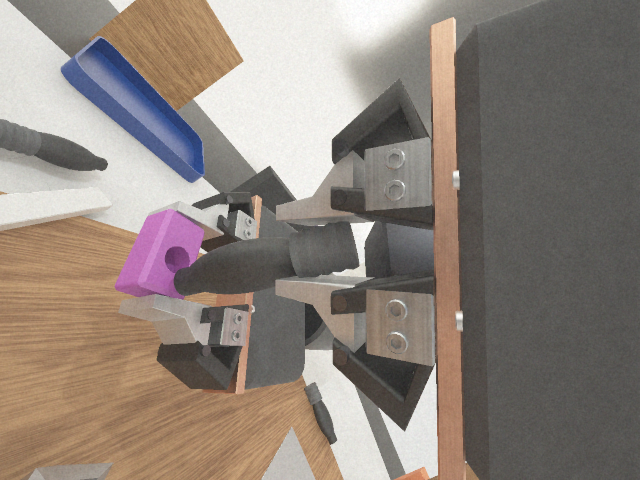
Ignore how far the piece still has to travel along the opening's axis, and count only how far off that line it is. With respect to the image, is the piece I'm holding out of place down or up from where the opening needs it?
down
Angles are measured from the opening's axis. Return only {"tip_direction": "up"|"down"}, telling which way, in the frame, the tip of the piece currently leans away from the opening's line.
{"tip_direction": "down"}
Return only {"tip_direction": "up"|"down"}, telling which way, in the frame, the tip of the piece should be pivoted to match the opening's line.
{"tip_direction": "up"}
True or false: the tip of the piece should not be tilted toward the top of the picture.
False
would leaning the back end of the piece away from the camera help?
no
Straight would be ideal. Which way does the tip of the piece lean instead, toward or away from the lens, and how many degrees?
Toward the lens, 11°
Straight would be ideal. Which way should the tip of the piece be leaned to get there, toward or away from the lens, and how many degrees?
Away from the lens, 11°
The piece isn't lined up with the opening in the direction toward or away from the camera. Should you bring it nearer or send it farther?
Farther
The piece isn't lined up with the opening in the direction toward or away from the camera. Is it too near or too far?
Too near
